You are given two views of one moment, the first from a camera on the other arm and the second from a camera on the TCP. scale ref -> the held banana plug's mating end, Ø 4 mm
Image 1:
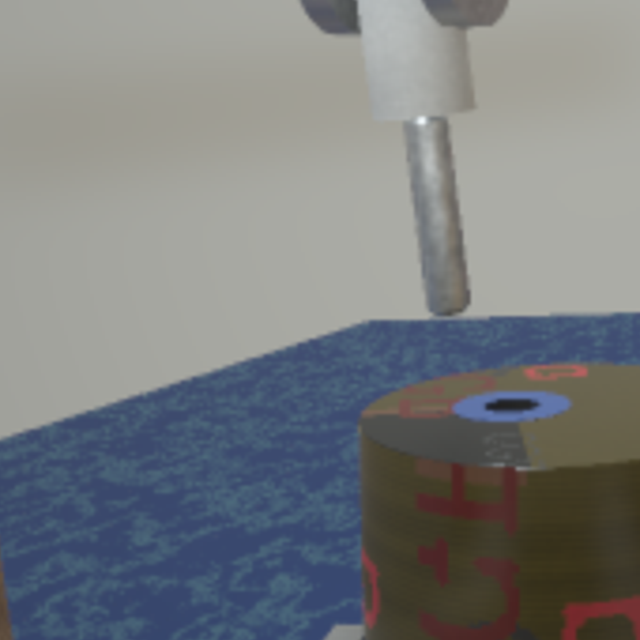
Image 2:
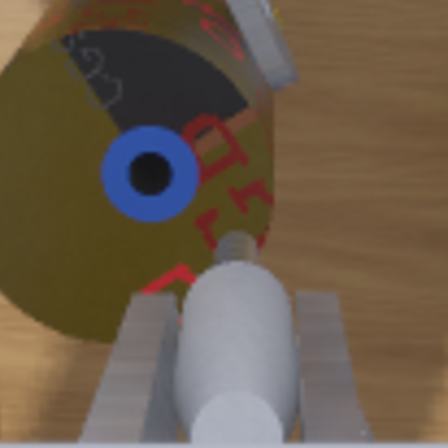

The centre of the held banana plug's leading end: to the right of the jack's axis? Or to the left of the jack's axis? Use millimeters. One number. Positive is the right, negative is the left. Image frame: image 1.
-5.1
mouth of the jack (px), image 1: (512, 405)
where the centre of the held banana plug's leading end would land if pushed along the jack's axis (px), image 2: (238, 221)
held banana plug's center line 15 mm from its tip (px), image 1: (428, 147)
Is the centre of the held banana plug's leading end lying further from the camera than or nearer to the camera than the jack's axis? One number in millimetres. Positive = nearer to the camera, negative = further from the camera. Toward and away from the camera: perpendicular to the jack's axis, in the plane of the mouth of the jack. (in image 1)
-8.7
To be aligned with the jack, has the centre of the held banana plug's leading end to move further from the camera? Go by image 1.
no
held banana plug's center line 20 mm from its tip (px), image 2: (237, 328)
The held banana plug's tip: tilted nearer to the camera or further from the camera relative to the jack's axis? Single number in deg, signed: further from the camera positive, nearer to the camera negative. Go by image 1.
6
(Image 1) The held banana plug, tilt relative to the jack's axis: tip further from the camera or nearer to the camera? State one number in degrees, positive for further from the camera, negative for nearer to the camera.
6
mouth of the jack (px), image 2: (150, 173)
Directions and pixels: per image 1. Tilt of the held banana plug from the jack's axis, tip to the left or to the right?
right
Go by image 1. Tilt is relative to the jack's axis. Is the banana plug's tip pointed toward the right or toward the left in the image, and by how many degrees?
Toward the right, 6°
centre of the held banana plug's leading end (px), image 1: (449, 311)
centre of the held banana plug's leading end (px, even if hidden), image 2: (237, 250)
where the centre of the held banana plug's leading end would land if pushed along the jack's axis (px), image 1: (451, 384)
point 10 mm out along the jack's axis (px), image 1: (509, 285)
